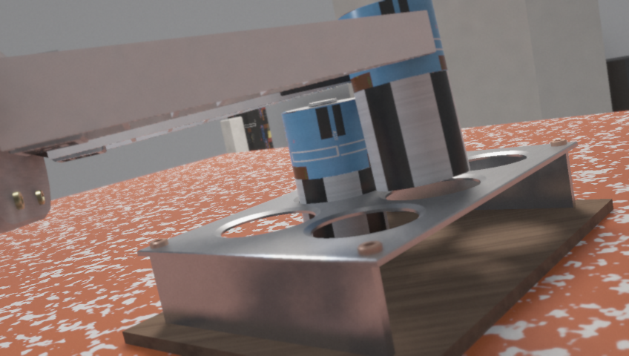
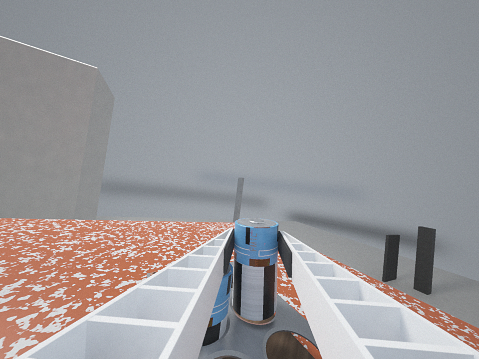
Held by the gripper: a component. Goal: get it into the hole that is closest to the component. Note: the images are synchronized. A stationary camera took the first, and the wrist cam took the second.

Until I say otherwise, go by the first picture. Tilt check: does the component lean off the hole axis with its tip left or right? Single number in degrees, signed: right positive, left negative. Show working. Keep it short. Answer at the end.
Tip at [423, 180]
50 mm back along its center line: [390, 40]
If it were straight, that would be at [397, 37]
The difference has a component of 7.9 px left
At about 2.97 px/mm, that's 7.9 / 2.97 = 2.7 mm
Its top leans asin(2.7 / 50) = 3° that way, so its tip points right
Answer: 3

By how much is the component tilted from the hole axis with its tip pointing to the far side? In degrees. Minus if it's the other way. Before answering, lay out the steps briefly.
If it were straight, the component would be seen about 80° from end-on
It's seen about 84° from end-on
Its top leans 84 - 80 = 4° to the far side, so its tip points to the near side
Answer: -4

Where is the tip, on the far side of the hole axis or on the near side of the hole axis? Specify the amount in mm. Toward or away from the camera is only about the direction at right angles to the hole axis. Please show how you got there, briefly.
The first picture: tip at [423, 180], hole at [431, 186]
The second picture: tip at [254, 303], hole at [253, 304]
Let g be the gap along the axis, d the offset away from the first picture's camera, and s the offset to the right in the first picture
s ≈ -2.6 mm
In the first picture it looks 2.4 mm out along the axis: 0.98 g + 0.19 d = 2.4
In the second picture it looks 0.1 mm across the axis (right is positive): -0.94 d + 0.33 s = 0.1
Solving: g = 2.6 mm, d = -1.0 mm
Answer: near side, 1.0 mm
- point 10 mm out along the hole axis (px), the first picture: [426, 158]
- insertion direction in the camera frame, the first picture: [0.19, 0.97, 0.14]
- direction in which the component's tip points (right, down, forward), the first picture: [0.24, 0.97, 0.06]
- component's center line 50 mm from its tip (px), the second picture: [256, 236]
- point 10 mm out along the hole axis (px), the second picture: [255, 291]
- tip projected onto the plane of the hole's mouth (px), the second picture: [253, 307]
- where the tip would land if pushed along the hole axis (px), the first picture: [424, 188]

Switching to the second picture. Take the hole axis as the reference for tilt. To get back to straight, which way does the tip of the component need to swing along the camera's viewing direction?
Toward the camera

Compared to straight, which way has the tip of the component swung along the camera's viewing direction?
Away from the camera
